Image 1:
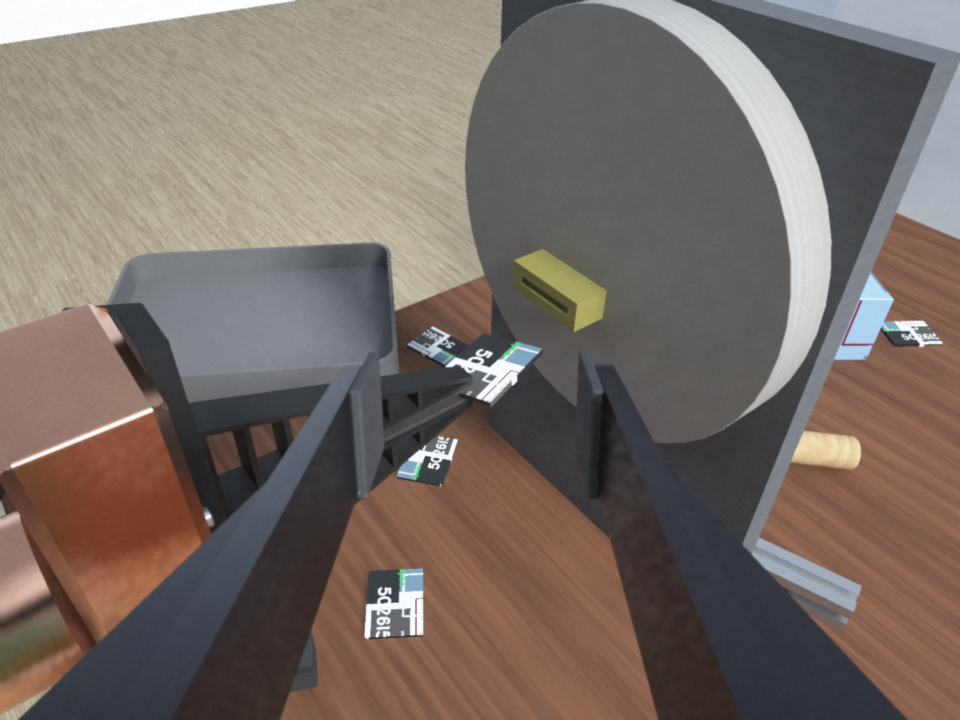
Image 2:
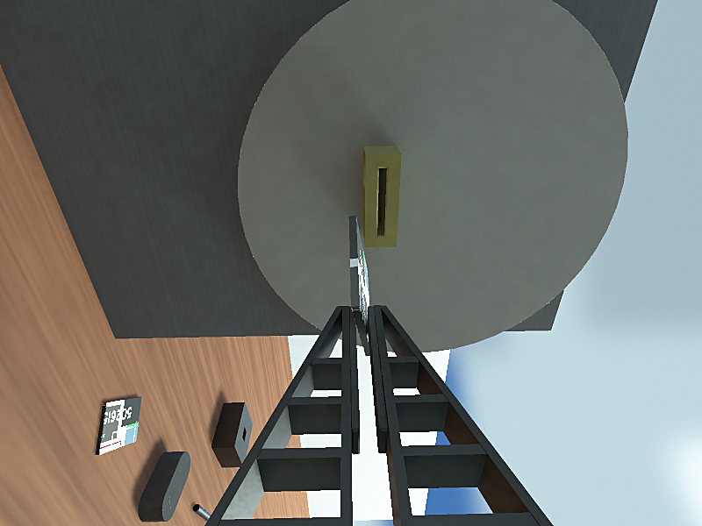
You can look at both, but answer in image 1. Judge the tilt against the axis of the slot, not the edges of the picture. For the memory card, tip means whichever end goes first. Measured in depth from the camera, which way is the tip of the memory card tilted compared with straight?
Away from the camera
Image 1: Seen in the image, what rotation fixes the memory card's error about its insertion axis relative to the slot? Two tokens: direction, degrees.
clockwise 9
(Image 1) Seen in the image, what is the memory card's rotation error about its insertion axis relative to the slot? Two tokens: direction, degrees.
anticlockwise 9
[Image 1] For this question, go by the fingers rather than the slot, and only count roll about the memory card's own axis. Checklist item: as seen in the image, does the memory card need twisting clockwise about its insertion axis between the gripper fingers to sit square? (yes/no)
Yes
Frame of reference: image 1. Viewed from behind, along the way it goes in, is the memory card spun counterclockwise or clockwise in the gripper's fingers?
counterclockwise
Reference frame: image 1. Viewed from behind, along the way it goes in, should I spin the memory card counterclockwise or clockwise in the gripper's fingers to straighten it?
clockwise
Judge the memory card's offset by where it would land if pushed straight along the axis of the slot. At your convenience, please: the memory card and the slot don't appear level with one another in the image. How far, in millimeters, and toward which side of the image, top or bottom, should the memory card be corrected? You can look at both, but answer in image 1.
Toward the top, 10.8 mm
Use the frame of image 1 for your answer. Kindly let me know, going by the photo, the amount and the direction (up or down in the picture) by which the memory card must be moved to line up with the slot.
Up, 10.8 mm
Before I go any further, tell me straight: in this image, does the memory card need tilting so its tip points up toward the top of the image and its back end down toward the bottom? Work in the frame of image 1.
No
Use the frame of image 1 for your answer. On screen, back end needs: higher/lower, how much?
Higher, 13°
